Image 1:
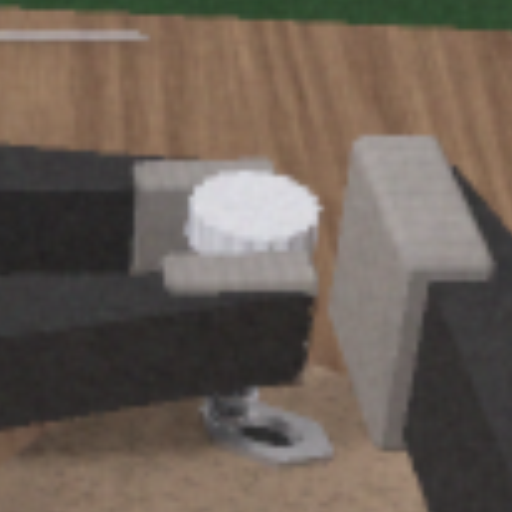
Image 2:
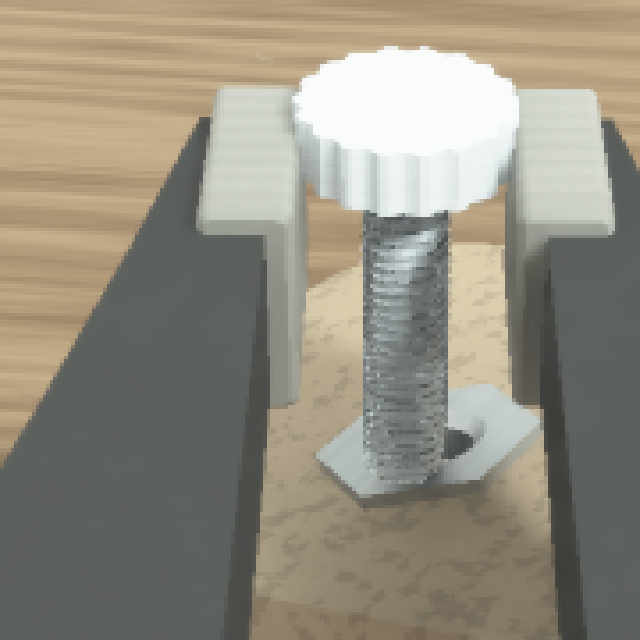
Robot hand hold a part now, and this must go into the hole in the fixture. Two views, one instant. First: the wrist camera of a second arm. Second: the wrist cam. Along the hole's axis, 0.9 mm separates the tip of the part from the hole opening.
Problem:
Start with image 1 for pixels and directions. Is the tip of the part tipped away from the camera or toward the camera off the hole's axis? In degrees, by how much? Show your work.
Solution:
If it were straight, the part would be seen about 68° from end-on
It's seen about 53° from end-on
Its tail end leans 68 - 53 = 15° toward the camera, so its tip points away from the camera
=> Away, 15 degrees
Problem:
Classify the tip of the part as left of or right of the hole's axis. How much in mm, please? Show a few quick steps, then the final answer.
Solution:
Tip at (230, 413), hole at (266, 429)
Gap along the axis ≈ 0.9 mm
Pushed straight in, it lands at (228, 420)
Its miss has a component of 39.6 px left
Scale that way ≈ 8.58 px/mm
Offset = 39.6 / 8.58 = 4.6 mm
=> Left, 4.6 mm
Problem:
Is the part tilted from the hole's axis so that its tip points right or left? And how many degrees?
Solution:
Right, 5 degrees
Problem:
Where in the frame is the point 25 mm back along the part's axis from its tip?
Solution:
(251, 234)
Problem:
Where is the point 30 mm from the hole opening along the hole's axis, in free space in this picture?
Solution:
(326, 190)
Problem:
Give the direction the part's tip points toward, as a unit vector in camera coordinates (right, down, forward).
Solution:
[0.00, 0.82, 0.57]
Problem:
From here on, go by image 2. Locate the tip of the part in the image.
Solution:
(405, 459)
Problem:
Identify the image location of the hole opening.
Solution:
(427, 437)
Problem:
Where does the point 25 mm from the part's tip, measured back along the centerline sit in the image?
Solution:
(406, 153)
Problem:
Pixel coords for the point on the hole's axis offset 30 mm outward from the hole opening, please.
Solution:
(337, 51)
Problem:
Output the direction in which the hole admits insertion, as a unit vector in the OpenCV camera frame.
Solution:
[0.20, 0.90, 0.39]
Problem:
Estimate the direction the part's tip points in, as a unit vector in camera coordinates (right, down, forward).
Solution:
[-0.01, 0.84, 0.54]
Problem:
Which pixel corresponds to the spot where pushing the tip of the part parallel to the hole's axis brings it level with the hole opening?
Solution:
(407, 470)
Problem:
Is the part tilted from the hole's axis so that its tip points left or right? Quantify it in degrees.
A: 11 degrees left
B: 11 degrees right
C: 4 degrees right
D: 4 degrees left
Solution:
A
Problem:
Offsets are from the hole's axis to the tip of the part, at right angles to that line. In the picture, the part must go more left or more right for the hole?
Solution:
More right
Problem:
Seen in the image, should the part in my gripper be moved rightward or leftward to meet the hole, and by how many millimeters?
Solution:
Rightward, 1.9 mm
